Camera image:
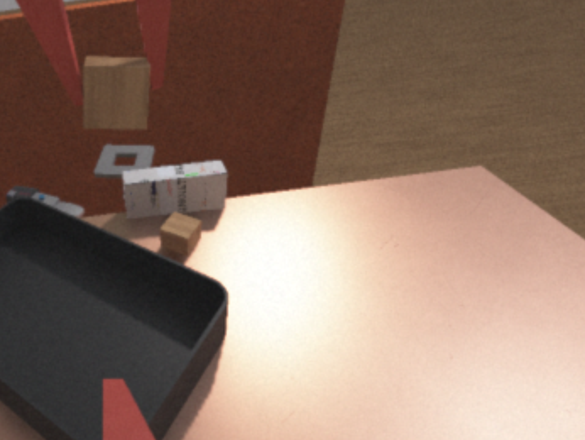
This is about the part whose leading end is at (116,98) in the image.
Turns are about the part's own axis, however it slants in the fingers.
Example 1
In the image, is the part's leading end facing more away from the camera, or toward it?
Toward
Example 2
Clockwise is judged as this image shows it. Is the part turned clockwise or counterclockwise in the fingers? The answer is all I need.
Clockwise
